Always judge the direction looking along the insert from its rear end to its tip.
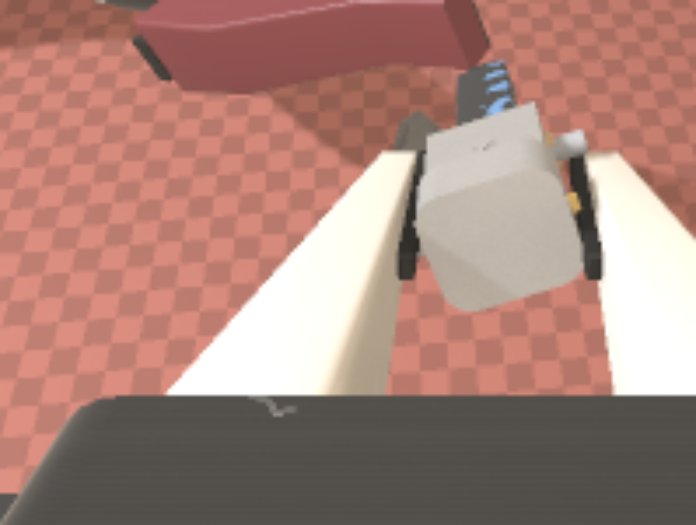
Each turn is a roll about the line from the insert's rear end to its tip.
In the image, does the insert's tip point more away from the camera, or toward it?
Away
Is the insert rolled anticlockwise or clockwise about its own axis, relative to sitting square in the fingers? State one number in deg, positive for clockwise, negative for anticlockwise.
-18
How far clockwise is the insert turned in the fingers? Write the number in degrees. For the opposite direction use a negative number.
-18
